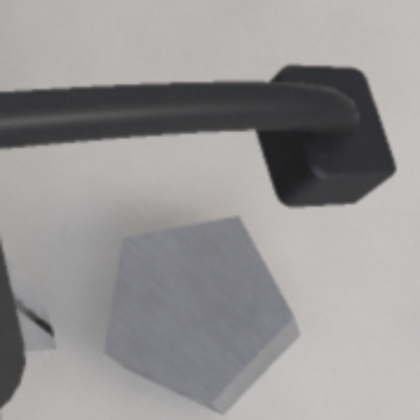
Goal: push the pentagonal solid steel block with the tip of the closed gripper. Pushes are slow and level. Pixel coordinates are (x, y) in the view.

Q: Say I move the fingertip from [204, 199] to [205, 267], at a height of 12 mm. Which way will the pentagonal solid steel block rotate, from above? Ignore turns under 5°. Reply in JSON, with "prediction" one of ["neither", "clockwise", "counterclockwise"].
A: {"prediction": "neither"}
